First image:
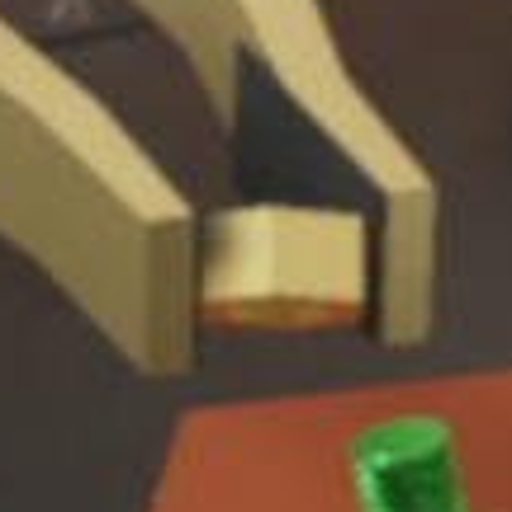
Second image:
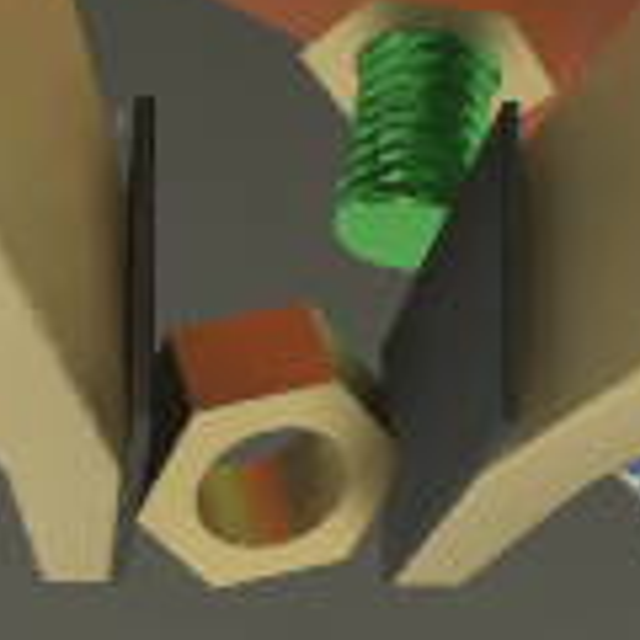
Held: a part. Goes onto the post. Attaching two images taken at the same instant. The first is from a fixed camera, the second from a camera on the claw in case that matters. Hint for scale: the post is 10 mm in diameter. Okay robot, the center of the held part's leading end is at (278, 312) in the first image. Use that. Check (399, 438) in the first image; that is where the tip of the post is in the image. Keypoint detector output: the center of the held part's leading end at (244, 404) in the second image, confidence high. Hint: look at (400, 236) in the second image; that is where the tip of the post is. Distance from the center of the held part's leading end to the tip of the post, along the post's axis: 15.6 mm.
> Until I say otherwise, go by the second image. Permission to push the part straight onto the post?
Not yet. Swing the part's back end 20° left and 26° farther from the camera, pivoting on its leading end. Move the part 8.7 mm right and 2.7 mm farther from the camera. Then slide it straight on.
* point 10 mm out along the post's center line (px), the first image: (381, 346)
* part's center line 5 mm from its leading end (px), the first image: (278, 262)
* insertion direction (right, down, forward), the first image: [0.13, 0.90, 0.42]
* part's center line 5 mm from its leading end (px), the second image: (261, 453)
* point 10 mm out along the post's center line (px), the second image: (378, 366)
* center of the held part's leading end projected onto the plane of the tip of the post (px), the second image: (281, 198)
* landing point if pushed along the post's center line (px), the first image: (308, 457)
